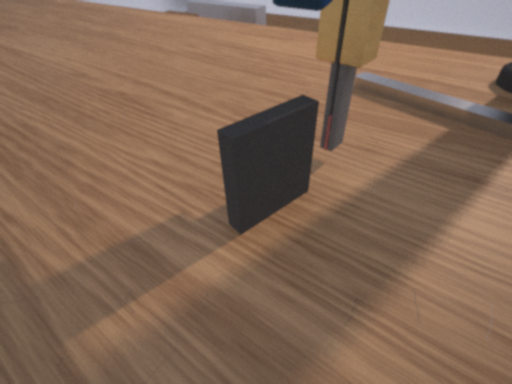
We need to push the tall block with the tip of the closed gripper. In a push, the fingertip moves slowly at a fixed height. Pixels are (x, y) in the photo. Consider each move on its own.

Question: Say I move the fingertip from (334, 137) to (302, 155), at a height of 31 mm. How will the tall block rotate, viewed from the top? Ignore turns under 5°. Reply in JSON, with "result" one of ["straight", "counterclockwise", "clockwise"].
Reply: {"result": "straight"}

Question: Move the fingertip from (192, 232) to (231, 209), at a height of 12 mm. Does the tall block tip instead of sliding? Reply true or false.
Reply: false

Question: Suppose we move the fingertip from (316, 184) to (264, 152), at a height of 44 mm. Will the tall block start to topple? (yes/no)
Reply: yes

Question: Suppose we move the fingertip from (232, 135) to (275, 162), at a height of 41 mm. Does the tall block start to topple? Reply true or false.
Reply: true

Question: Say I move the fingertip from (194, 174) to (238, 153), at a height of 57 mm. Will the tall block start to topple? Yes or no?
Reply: No
